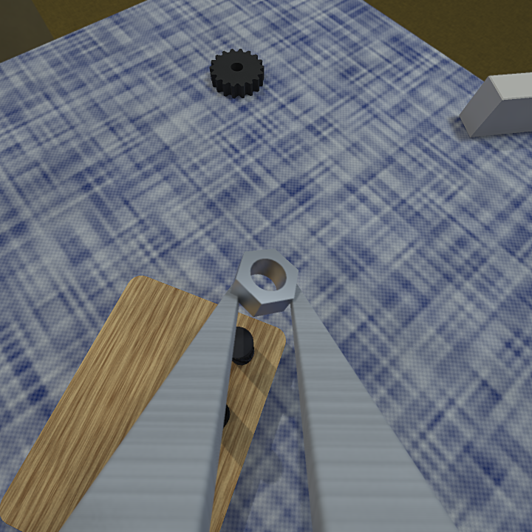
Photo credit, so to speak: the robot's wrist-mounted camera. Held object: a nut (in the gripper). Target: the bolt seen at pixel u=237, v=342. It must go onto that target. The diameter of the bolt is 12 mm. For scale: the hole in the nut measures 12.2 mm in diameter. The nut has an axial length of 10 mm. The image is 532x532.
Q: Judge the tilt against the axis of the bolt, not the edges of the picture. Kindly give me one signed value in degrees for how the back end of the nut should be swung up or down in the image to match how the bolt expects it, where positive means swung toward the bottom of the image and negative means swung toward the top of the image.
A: +12°

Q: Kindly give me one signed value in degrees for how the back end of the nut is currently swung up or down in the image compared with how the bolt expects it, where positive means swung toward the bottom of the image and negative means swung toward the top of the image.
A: -12°

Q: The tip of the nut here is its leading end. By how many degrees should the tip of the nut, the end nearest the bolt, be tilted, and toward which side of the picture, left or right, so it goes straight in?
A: 15° to the right

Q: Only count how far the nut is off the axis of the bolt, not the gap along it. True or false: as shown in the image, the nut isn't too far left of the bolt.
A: True

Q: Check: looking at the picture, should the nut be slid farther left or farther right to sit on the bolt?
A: Farther left

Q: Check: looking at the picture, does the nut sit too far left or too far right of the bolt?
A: Too far right

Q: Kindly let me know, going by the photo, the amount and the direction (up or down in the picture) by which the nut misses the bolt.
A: Up, 16.6 mm

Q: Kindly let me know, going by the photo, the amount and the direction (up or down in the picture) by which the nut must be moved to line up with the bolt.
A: Down, 16.6 mm
